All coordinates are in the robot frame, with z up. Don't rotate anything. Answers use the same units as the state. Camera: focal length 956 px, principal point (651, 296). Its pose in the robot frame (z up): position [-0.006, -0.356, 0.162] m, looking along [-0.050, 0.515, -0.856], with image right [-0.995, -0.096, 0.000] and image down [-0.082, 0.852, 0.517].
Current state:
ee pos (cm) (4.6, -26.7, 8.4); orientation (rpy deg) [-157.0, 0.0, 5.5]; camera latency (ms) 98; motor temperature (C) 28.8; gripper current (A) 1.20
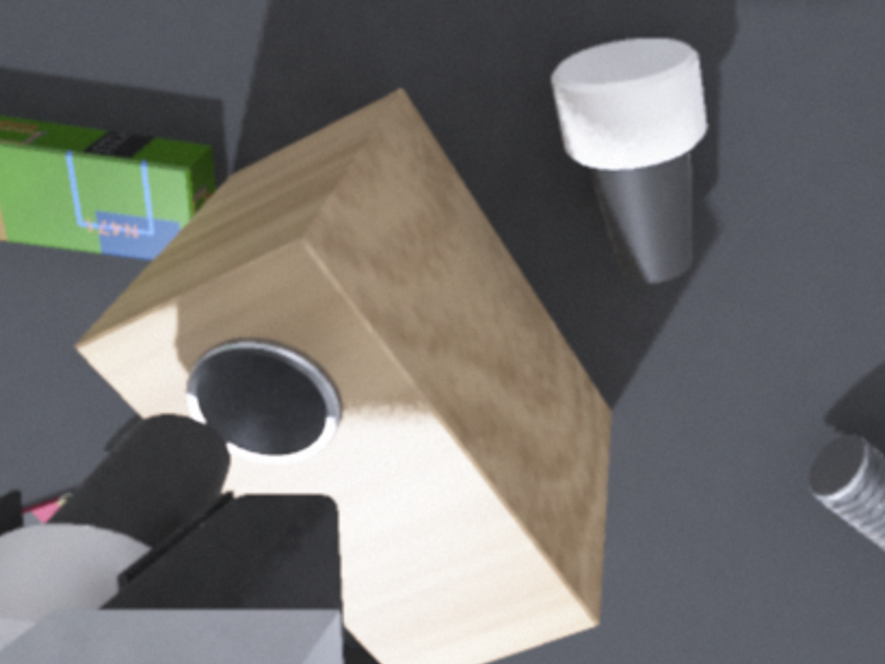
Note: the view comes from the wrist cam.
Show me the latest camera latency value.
98 ms

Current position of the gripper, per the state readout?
(4.6, -26.7, 8.4)

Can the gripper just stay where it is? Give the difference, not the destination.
(0.0, 0.0, 0.0)

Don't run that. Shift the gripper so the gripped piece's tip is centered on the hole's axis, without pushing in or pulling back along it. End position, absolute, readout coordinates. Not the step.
(3.8, -26.9, 8.4)
